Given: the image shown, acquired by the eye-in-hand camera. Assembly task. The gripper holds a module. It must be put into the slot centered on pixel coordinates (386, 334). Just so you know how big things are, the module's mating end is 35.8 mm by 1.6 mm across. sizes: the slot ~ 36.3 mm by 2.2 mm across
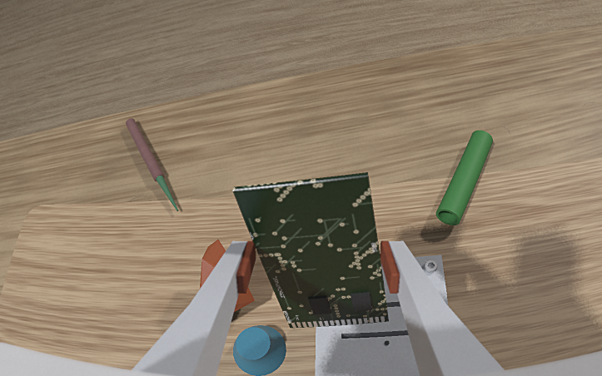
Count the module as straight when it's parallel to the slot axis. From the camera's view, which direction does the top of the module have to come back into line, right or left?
Right
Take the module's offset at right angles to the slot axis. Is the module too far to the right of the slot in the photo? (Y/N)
N
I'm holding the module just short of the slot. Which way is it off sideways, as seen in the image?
Left.
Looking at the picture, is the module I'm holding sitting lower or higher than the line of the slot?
lower
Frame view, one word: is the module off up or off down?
down
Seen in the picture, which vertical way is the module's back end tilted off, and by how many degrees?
Up, 15°
